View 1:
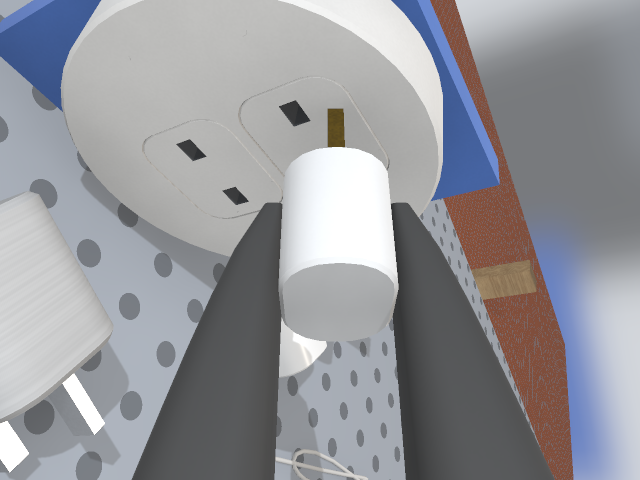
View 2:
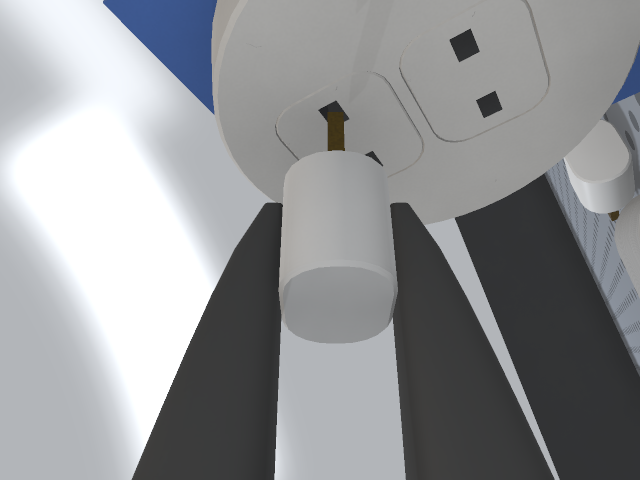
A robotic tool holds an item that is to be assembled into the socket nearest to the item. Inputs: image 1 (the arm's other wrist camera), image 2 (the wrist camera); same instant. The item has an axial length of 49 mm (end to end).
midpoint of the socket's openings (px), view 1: (315, 141)
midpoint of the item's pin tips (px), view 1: (334, 147)
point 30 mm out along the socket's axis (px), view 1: (299, 228)
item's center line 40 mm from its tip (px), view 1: (337, 271)
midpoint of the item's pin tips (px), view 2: (334, 150)
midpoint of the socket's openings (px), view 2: (352, 139)
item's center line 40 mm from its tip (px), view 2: (336, 274)
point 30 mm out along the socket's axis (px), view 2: (373, 224)
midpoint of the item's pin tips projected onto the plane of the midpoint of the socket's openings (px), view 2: (333, 144)
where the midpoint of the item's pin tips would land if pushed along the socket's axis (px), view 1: (335, 141)
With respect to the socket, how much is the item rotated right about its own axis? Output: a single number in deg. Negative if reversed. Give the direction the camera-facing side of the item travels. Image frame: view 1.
29.6
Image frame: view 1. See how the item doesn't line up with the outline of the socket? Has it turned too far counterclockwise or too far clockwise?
clockwise
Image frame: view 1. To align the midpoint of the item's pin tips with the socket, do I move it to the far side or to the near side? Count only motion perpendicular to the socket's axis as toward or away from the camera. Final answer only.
far side
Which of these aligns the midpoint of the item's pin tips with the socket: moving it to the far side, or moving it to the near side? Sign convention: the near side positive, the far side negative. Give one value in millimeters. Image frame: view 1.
-1.6
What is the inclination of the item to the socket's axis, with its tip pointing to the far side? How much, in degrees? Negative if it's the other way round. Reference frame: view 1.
1.5
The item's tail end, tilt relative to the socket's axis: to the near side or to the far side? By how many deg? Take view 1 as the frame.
near side, 1.5 degrees
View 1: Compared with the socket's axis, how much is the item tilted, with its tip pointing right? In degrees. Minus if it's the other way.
-7.3
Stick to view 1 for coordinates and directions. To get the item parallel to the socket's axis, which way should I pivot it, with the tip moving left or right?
right
